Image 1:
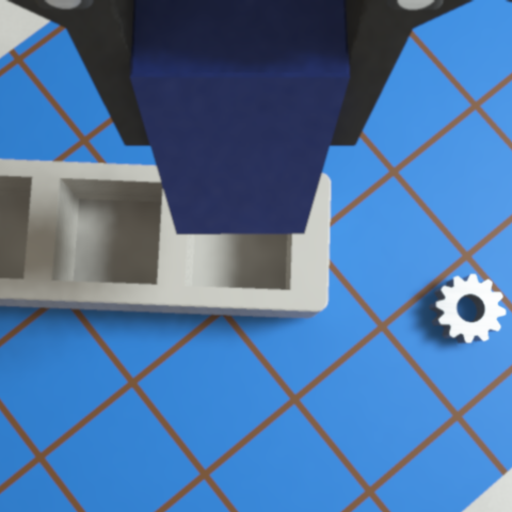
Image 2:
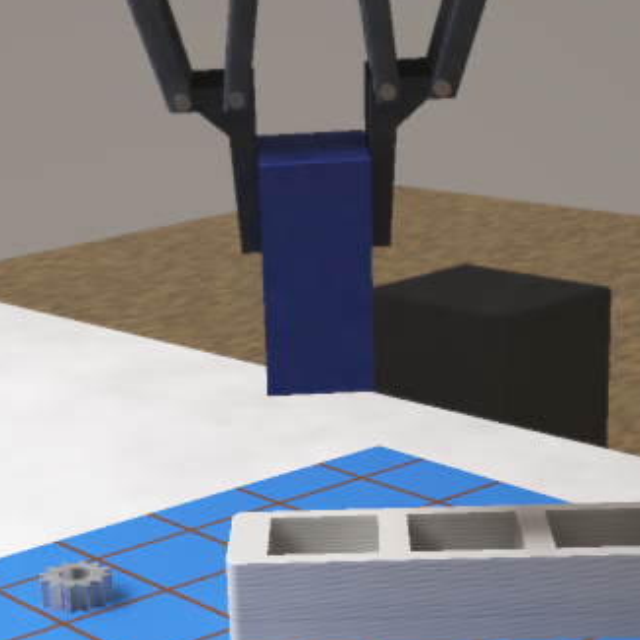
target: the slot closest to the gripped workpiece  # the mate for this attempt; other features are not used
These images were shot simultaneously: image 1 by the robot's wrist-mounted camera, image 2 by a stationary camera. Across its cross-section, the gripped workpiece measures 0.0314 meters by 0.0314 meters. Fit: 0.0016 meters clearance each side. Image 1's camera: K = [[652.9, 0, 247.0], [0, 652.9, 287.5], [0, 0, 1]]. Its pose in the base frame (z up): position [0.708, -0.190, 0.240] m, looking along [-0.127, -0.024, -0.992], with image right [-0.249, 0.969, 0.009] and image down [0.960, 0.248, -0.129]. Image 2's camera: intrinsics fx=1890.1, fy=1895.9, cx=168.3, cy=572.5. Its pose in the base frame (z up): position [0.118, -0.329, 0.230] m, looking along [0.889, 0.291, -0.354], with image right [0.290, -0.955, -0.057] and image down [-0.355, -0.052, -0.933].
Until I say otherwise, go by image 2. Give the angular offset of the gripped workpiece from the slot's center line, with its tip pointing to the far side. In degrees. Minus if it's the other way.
+7

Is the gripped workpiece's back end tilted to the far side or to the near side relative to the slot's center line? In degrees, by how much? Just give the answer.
Near side, 7°

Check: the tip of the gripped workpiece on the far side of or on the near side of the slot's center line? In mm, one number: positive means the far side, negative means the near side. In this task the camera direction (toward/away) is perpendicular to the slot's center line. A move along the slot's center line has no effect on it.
-4

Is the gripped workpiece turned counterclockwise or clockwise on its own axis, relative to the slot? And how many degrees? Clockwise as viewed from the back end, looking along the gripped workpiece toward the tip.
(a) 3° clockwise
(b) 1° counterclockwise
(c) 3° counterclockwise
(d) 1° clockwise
c

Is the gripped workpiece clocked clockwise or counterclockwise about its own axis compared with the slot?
Counterclockwise
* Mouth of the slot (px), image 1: (239, 236)
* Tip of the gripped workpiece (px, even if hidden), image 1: (240, 175)
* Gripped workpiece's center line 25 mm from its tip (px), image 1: (240, 127)
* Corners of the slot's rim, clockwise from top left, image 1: (190, 183), (293, 187), (290, 290), (184, 285)
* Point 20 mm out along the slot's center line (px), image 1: (239, 222)
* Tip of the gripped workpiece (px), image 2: (318, 374)
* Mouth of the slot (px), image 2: (323, 534)
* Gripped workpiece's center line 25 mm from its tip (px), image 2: (316, 295)
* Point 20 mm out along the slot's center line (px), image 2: (322, 473)
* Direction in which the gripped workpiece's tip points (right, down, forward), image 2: [0.06, 0.88, 0.46]
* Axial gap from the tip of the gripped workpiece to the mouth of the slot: 53 mm
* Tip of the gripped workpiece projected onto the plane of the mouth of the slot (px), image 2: (323, 539)
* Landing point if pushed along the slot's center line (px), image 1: (240, 223)
